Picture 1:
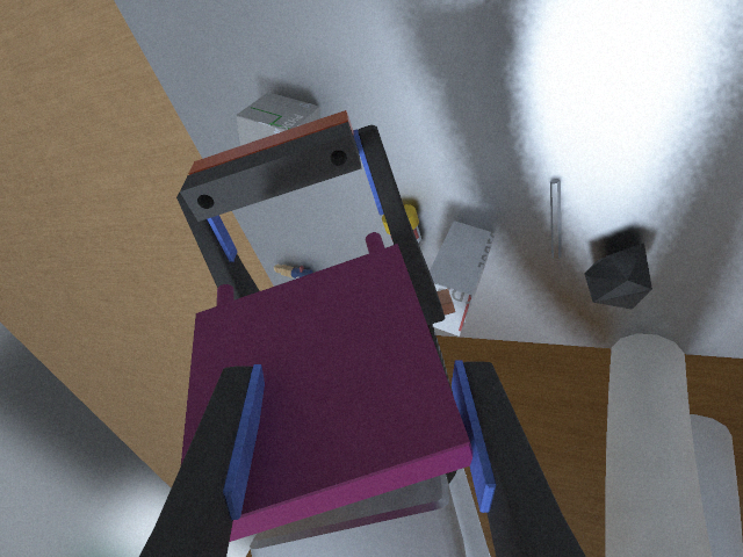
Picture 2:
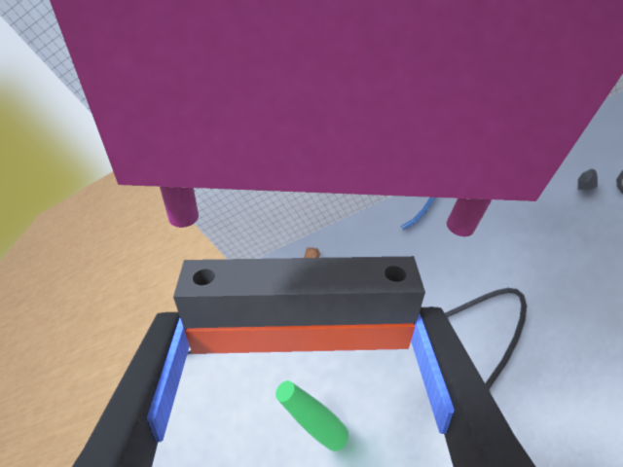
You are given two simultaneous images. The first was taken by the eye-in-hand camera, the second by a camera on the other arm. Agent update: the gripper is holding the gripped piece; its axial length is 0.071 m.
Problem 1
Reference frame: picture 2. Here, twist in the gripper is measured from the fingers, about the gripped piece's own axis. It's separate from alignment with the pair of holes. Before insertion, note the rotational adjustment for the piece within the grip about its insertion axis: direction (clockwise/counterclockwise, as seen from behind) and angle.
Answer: Clockwise, 16°
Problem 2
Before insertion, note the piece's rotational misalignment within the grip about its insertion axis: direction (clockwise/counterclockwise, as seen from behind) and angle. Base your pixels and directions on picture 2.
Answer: Counterclockwise, 16°
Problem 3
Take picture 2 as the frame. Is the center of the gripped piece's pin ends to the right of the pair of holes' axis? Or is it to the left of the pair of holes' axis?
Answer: Right
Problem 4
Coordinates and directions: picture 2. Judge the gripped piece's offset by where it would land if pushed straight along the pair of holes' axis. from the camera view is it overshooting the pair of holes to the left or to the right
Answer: to the right
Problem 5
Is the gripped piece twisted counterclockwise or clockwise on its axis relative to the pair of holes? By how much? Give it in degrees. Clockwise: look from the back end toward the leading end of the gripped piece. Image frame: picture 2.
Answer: 0°
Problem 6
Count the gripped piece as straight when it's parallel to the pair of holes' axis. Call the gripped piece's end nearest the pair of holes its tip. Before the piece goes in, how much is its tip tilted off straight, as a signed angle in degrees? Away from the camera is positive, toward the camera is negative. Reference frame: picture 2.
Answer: +7°
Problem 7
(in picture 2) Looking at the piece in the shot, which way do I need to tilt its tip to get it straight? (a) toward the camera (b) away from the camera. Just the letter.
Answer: a
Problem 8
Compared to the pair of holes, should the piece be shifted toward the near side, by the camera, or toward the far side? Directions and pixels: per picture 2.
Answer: Toward the far side, 15 mm.
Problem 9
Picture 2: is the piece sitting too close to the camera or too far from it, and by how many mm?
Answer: too close to the camera, 15 mm
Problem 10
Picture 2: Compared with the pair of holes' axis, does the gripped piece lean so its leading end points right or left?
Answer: Left
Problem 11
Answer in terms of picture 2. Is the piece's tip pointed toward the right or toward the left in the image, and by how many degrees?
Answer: Toward the left, 4°
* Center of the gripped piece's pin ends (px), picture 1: [298, 263]
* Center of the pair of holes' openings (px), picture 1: [271, 180]
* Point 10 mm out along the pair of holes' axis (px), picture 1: [268, 194]
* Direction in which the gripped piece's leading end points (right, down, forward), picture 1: [-0.19, -0.67, 0.72]
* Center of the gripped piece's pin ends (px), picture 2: [325, 223]
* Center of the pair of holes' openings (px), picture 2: [300, 275]
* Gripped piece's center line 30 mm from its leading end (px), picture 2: [351, 48]
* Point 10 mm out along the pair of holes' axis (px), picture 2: [299, 245]
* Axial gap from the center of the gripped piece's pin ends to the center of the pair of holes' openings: 29 mm
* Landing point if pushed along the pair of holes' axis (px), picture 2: [320, 326]
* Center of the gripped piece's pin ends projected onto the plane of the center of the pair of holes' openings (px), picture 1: [300, 214]
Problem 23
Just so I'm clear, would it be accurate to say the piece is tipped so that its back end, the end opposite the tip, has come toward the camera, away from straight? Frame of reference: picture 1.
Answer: No
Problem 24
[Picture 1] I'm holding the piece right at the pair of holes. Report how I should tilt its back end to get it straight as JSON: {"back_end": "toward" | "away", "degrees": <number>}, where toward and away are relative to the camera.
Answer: {"back_end": "toward", "degrees": 5}
